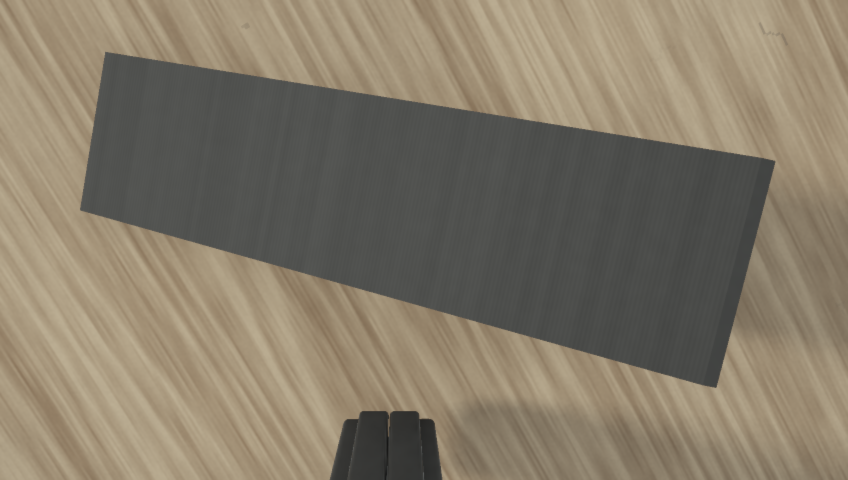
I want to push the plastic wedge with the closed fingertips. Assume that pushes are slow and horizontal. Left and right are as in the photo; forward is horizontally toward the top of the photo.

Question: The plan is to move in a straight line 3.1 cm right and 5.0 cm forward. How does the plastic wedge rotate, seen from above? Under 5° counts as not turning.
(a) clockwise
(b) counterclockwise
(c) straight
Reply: b
